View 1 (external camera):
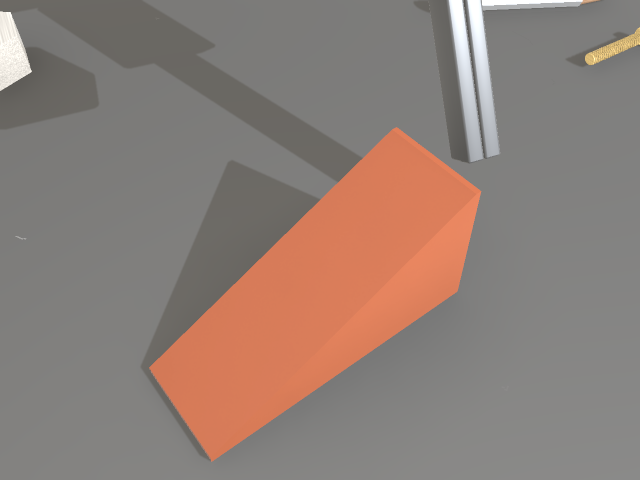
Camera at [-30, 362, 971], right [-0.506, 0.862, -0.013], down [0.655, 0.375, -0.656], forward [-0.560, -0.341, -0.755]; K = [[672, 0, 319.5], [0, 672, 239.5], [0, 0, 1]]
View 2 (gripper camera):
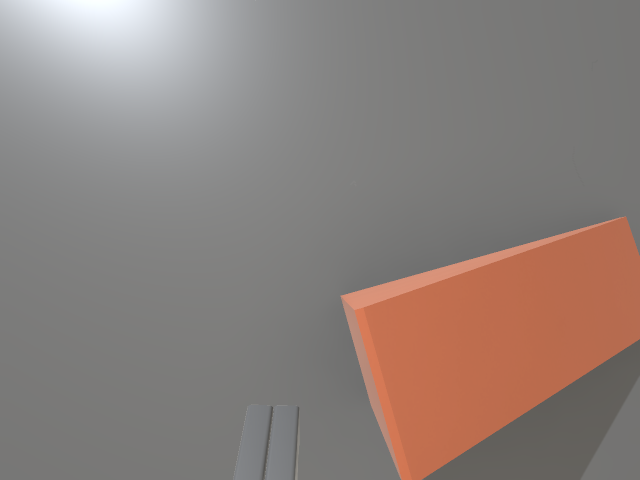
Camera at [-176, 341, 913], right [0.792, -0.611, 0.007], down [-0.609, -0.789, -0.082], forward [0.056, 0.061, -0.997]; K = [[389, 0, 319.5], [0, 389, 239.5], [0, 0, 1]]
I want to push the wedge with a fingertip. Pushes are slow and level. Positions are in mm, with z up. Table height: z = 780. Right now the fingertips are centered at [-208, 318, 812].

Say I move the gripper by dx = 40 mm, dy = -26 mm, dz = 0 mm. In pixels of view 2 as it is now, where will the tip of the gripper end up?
[465, 405]

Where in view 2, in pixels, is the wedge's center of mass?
[476, 328]

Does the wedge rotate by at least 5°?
Yes

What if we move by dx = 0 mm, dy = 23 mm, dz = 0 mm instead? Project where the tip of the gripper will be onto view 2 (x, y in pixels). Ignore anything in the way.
[219, 346]

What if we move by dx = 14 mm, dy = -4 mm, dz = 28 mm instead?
[330, 448]
